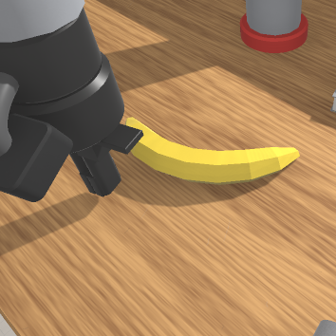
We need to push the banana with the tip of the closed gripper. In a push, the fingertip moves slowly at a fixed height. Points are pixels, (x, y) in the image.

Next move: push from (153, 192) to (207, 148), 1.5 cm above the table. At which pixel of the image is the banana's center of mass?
(196, 157)

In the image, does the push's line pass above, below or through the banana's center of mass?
Through it

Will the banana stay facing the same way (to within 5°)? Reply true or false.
true
